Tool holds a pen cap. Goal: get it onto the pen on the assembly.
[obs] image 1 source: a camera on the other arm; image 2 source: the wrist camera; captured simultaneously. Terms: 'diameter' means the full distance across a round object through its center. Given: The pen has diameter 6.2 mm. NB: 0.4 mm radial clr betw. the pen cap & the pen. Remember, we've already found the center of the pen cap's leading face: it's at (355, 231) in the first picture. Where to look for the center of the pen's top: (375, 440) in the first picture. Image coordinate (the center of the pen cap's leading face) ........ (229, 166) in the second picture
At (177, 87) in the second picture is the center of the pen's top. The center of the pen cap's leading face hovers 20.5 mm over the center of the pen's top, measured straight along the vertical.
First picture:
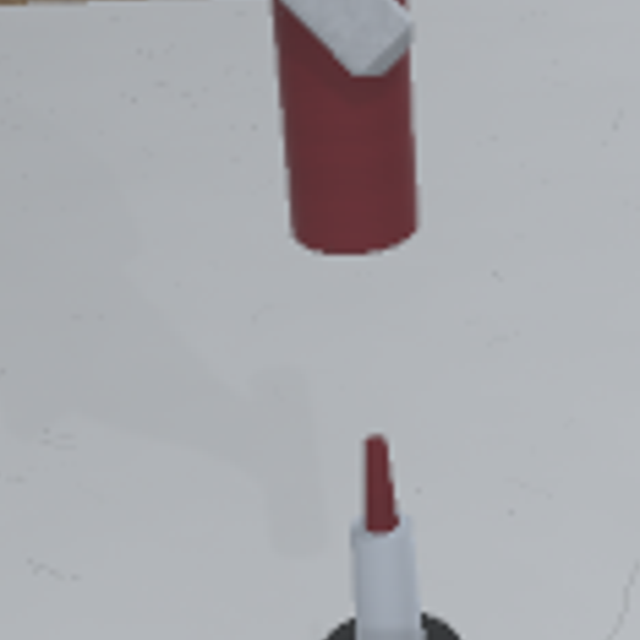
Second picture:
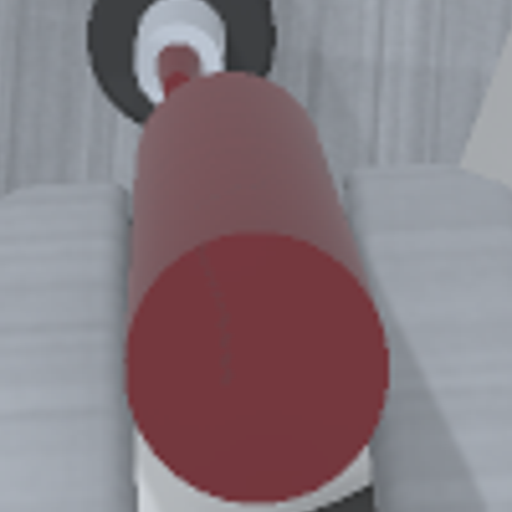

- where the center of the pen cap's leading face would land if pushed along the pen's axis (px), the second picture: (227, 103)
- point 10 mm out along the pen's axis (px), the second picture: (175, 115)

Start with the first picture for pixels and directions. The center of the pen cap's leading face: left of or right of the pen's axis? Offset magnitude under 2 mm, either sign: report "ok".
ok
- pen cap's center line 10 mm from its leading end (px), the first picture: (346, 109)
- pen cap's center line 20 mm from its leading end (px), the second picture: (240, 250)
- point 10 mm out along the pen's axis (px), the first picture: (368, 334)
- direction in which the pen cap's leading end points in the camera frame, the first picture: [0.07, 0.83, 0.55]
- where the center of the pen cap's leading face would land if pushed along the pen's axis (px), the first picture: (371, 457)

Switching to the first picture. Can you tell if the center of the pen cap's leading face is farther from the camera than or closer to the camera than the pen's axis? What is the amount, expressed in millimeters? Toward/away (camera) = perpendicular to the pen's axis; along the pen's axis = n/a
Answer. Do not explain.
3.2 mm closer

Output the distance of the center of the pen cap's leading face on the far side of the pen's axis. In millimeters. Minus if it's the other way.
-3.2
